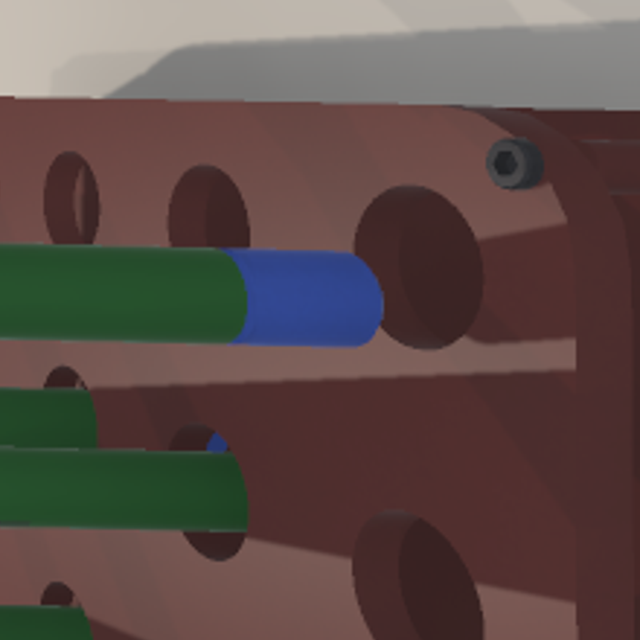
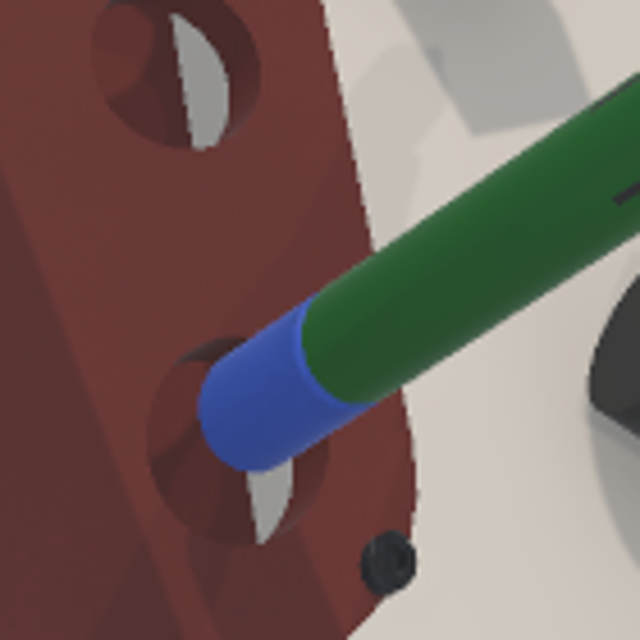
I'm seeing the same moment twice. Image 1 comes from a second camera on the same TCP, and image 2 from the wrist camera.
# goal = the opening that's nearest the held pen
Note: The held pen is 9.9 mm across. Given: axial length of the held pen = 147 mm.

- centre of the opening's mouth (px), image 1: (414, 266)
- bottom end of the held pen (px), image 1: (354, 299)
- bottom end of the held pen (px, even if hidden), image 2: (247, 414)
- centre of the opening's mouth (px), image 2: (241, 438)
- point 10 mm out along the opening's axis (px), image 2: (312, 390)
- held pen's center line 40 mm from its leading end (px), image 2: (564, 202)
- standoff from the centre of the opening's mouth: 6.3 mm
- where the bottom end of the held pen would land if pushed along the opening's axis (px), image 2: (202, 444)
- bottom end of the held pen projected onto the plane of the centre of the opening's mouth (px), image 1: (413, 300)
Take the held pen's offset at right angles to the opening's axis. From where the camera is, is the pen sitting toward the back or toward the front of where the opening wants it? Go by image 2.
front
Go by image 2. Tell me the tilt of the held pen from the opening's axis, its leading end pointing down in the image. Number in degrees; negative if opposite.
0
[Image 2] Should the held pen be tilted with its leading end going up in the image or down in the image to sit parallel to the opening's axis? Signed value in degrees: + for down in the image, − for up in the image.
0
